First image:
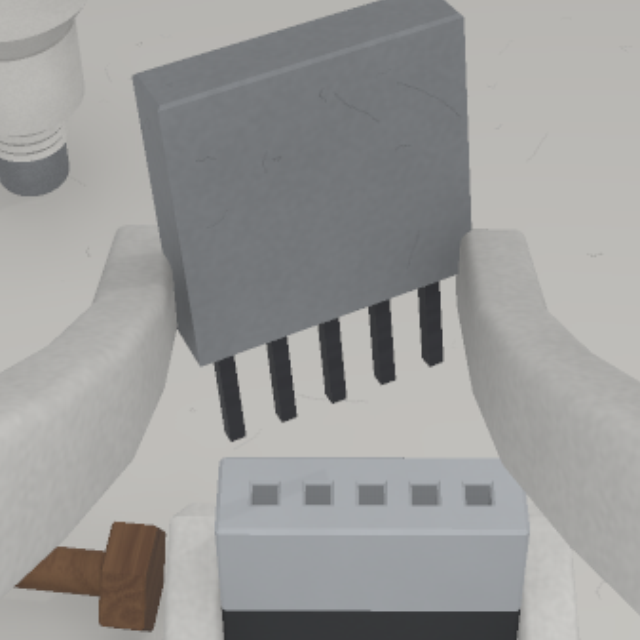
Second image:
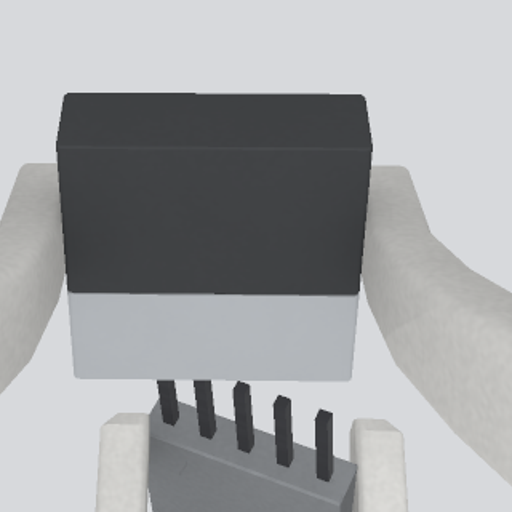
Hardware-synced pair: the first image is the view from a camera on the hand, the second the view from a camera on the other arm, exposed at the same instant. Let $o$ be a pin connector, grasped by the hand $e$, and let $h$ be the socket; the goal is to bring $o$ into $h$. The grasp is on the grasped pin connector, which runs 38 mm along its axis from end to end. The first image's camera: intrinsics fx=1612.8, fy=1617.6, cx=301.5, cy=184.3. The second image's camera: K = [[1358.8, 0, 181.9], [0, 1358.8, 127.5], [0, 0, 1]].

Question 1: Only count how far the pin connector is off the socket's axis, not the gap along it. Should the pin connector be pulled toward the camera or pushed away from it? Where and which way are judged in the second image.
pulled

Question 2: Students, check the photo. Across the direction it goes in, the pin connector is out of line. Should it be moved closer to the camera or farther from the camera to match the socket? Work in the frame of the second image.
Closer

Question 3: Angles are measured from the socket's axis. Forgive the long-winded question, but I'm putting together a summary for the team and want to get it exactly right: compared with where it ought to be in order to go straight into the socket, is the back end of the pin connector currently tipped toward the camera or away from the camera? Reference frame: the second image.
Away

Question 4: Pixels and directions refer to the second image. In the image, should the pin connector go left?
Yes

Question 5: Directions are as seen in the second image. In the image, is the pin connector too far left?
No

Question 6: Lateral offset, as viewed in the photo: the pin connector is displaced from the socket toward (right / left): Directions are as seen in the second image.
Right

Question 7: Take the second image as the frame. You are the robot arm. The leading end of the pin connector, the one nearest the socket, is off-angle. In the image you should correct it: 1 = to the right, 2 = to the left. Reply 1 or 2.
1
